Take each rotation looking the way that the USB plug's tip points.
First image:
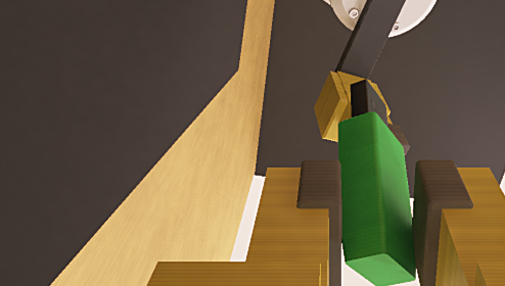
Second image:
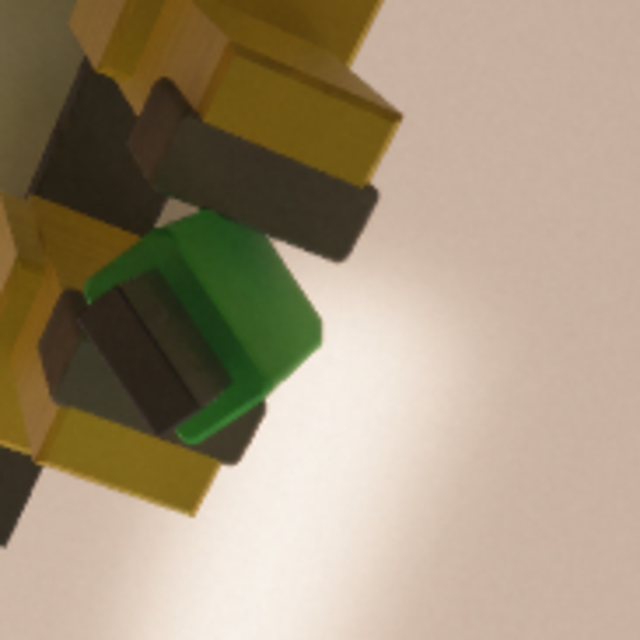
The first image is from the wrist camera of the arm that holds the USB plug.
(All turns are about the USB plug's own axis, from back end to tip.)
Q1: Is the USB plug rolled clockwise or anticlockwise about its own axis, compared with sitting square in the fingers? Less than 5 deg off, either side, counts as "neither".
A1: anticlockwise
